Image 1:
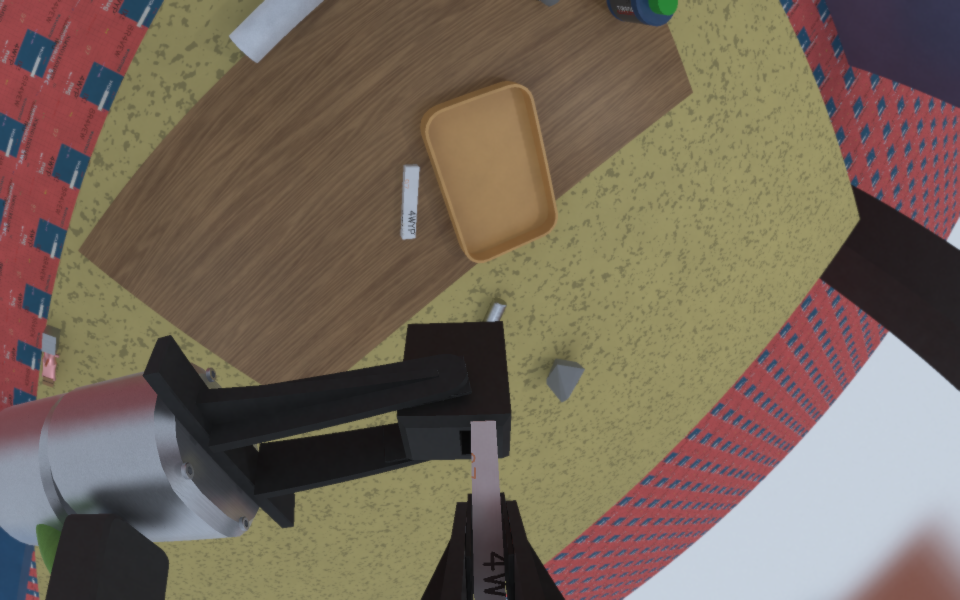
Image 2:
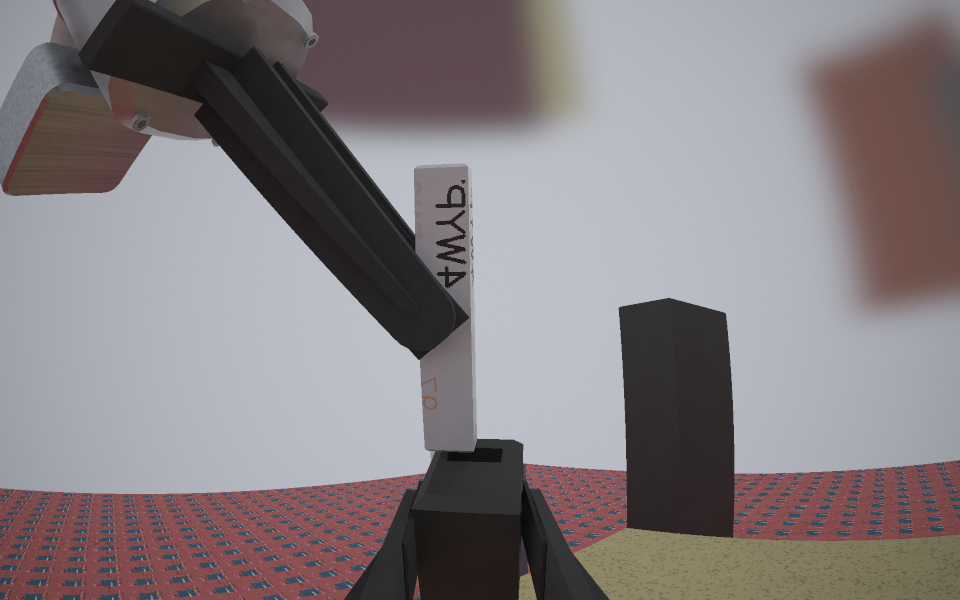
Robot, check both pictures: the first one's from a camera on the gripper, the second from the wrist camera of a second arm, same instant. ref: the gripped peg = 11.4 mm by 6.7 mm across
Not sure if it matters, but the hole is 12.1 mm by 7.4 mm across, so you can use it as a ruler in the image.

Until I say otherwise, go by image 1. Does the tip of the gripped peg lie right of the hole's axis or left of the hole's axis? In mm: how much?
right, 2.7 mm

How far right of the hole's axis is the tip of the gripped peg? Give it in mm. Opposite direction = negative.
+2.7

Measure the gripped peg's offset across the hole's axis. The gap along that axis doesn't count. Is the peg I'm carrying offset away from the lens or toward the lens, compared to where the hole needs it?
It's offset toward the lens.
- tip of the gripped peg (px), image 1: [483, 431]
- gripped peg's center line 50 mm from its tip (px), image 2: [444, 231]
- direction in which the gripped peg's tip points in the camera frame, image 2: [0.02, 0.99, 0.15]
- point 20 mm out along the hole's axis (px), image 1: [475, 504]
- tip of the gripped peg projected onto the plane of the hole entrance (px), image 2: [451, 447]
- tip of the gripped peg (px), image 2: [451, 447]

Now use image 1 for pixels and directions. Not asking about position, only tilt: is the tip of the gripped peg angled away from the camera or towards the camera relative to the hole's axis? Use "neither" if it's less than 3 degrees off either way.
neither

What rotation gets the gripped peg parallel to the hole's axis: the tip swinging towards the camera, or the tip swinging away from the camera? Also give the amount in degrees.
0.0 degrees
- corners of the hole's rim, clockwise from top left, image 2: [451, 445], [502, 447], [500, 461], [446, 460]
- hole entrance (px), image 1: [473, 443]
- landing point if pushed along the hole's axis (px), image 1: [483, 431]

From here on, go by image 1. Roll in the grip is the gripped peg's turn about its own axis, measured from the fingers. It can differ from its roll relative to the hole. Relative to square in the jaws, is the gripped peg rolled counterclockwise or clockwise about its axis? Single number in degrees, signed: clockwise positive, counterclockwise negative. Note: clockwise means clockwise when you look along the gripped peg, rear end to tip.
0.0
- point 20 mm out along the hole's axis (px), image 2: [473, 371]
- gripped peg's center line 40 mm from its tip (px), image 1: [488, 567]
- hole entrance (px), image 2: [474, 453]

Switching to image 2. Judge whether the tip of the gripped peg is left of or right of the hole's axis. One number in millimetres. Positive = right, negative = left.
-5.4

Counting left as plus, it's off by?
5.4 mm
